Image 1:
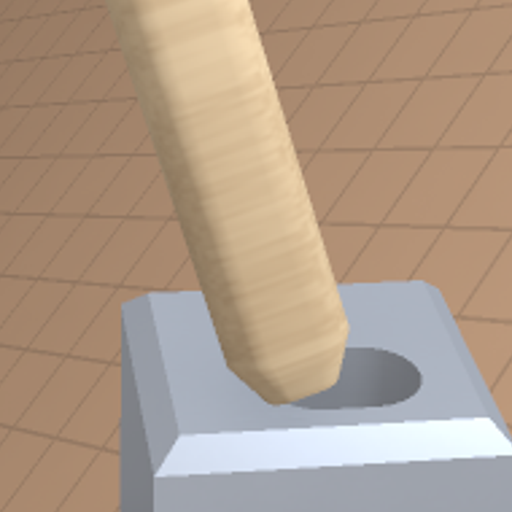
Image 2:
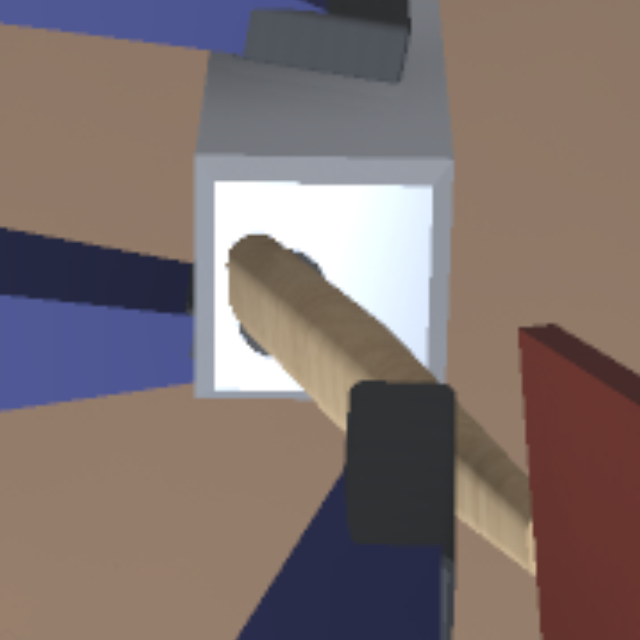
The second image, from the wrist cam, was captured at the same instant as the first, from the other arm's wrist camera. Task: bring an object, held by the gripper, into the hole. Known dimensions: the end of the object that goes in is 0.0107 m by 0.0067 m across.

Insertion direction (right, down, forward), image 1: [-0.04, 0.89, 0.46]
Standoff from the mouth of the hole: 1 mm
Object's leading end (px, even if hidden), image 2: (251, 275)
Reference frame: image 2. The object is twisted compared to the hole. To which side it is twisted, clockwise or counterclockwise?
Counterclockwise
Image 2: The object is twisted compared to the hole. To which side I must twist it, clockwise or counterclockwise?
Clockwise
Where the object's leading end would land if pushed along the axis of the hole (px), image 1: (301, 400)
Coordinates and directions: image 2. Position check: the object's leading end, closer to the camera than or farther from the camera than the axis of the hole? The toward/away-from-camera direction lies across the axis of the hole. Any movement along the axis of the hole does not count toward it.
Closer
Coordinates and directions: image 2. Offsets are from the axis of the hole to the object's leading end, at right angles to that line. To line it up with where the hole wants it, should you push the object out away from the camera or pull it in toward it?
Push out
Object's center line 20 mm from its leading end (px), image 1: (231, 168)
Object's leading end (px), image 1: (301, 388)
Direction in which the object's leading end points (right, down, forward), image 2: [-0.23, -0.04, 0.97]
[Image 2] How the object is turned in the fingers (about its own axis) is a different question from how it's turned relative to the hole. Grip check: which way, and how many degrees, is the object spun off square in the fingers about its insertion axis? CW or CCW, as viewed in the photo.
CCW 6.5°
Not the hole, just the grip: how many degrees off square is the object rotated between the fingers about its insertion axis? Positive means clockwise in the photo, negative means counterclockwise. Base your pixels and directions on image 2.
-6.5°
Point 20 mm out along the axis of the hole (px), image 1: (354, 165)
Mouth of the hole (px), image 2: (281, 304)
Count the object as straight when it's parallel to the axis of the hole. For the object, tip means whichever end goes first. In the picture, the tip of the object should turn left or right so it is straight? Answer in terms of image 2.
right
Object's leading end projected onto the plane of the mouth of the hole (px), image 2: (252, 270)
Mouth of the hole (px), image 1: (341, 377)
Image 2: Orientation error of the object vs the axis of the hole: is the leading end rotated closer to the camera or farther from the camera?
Farther
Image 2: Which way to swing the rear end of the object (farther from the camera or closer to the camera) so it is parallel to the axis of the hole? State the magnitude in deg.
18.0° farther
